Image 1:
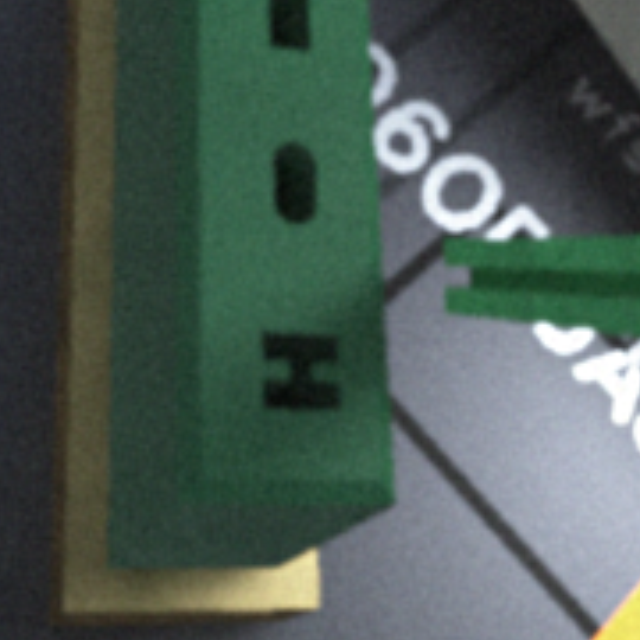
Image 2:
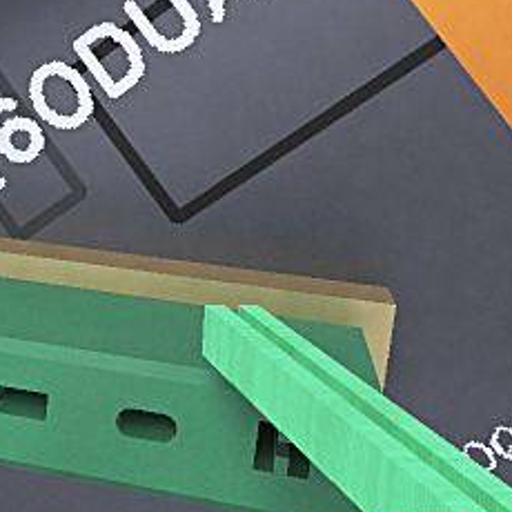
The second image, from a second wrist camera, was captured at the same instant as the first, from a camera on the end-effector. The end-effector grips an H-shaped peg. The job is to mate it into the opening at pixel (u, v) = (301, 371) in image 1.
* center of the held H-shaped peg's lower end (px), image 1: [478, 276]
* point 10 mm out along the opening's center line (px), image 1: [332, 341]
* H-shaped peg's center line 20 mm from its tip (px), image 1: [569, 280]
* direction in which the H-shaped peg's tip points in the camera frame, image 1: [-0.31, 0.00, 0.95]
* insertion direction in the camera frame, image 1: [-0.32, 0.35, 0.88]
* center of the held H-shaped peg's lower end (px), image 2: [229, 329]
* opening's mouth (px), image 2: [283, 449]
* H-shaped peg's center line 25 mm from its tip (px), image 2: [298, 387]
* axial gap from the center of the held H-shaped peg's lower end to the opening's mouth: 0.0037 m
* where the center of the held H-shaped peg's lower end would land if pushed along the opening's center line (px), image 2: [230, 323]
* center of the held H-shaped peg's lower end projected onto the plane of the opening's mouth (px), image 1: [464, 288]
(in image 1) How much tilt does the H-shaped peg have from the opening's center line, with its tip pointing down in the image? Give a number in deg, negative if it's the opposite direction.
-20.3
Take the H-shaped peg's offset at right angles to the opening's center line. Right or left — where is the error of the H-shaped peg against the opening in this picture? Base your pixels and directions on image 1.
Right
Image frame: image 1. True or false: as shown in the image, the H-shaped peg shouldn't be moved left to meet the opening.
False
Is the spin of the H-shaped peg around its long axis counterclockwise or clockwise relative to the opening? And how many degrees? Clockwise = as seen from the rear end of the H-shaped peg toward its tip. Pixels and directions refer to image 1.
3.8° counterclockwise
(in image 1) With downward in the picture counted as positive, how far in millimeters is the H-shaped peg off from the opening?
-10.3 mm
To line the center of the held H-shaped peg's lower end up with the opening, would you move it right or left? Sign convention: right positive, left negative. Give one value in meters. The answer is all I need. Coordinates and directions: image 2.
0.0080
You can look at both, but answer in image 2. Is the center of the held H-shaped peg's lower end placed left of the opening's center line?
yes
